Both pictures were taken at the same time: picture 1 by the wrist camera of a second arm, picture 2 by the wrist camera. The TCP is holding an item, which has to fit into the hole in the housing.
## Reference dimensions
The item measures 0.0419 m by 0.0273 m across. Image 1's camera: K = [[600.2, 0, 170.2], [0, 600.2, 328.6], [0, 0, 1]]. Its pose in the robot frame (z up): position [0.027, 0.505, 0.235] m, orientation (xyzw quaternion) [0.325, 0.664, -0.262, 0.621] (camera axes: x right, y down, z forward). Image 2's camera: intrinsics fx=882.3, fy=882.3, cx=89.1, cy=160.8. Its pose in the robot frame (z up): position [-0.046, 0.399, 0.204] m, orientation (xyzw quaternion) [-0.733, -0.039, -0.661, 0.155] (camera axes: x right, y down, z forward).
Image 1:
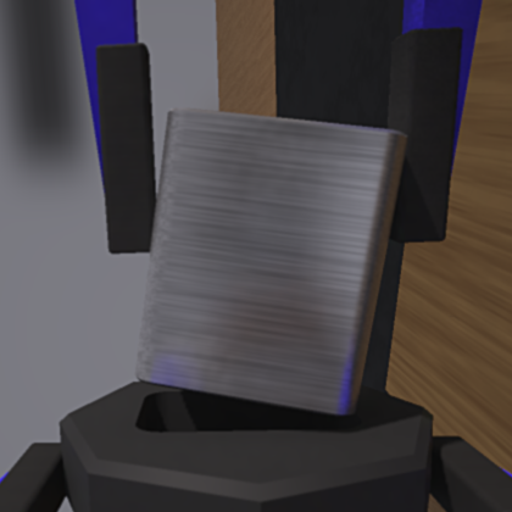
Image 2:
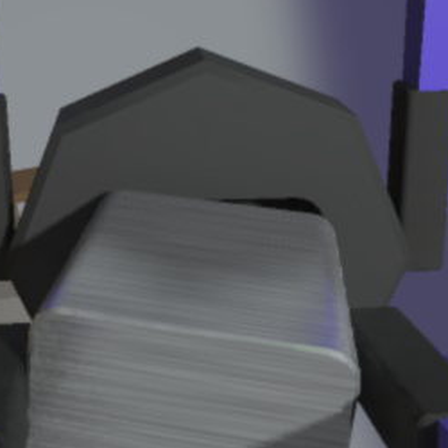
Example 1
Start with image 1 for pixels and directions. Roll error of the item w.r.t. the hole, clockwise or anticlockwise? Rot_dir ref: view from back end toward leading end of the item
clockwise
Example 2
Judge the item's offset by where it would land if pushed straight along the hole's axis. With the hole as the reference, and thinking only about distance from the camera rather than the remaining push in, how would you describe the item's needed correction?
Further from the camera
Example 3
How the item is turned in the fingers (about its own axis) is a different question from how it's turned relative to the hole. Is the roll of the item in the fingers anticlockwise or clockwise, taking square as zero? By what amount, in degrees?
7.5 degrees clockwise
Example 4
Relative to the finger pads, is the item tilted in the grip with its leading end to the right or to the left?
left
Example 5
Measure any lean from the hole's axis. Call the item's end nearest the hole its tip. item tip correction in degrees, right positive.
9.6
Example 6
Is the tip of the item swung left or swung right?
It's swung left.
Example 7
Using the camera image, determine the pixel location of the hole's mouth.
[243, 407]
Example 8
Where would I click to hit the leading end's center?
[243, 383]
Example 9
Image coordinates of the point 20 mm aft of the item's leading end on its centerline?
[259, 286]
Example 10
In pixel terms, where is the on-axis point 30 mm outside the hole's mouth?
[241, 265]
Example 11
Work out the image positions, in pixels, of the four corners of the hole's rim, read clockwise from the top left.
[146, 391], [334, 387], [369, 428], [132, 432]
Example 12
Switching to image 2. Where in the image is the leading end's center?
[208, 271]
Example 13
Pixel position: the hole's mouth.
[205, 273]
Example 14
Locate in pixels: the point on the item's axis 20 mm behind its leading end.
[200, 320]
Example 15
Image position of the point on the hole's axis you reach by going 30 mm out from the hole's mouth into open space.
[223, 350]
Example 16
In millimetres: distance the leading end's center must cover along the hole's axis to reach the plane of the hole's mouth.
6.2 mm
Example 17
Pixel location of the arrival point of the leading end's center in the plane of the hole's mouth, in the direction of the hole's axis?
[205, 258]
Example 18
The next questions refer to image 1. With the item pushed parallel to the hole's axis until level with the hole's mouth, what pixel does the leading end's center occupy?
[244, 412]
